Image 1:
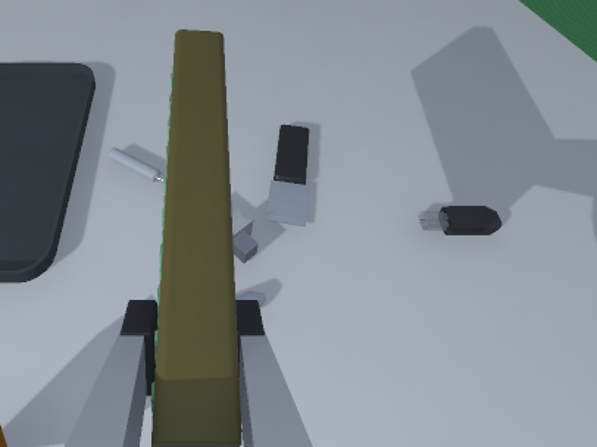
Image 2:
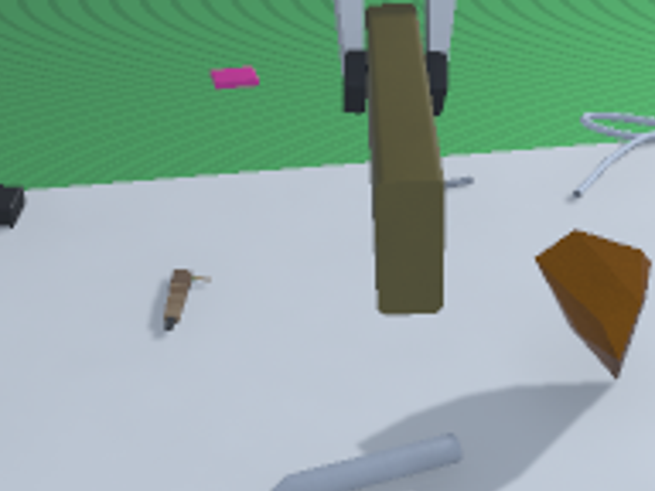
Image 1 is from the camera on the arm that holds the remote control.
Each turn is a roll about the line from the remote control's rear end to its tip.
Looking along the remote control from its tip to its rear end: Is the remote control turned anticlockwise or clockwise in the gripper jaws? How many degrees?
4 deg anticlockwise
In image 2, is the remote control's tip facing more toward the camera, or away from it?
Toward
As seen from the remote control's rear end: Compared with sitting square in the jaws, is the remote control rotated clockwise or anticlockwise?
Clockwise
